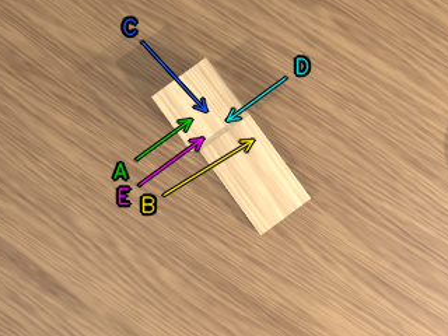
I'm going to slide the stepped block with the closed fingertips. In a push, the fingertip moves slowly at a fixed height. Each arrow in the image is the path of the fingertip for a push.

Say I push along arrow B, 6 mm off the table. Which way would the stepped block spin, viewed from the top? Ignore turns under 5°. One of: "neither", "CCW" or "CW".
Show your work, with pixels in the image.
The push goes from (163, 195) to (252, 140).
In the image, it goes mostly right.
The center of mass is at (218, 126).
The push's line passes below the center of mass.
Pushing right, below the center of mass, turns it counterclockwise.
Answer: CCW
